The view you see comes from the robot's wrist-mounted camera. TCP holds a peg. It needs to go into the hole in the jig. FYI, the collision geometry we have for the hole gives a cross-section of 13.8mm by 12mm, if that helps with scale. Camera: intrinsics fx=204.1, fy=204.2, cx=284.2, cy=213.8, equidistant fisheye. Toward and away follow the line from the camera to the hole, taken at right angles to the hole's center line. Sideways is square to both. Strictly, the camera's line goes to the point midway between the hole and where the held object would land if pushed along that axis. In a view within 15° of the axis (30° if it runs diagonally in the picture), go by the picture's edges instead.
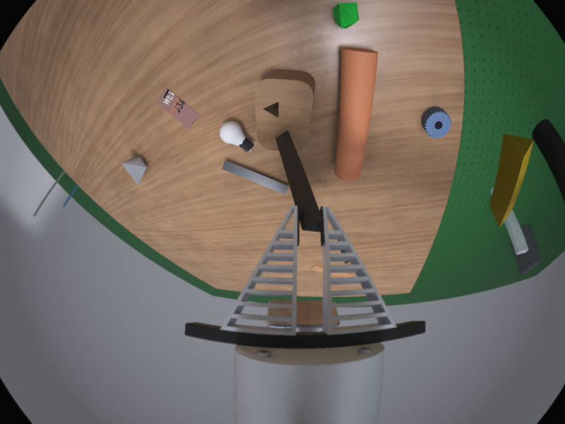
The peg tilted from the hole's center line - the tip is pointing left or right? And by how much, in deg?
Left, 19 degrees

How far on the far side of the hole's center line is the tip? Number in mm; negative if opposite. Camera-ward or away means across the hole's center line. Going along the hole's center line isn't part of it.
12.7

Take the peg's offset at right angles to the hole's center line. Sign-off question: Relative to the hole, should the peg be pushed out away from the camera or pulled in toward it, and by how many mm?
In toward the camera, 12.7 mm

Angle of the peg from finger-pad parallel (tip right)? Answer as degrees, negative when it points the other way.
-13
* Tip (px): (283, 136)
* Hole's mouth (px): (273, 109)
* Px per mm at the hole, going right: 1.3
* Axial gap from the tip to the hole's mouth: 10.6 mm
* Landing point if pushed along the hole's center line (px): (286, 129)
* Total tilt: 21 degrees
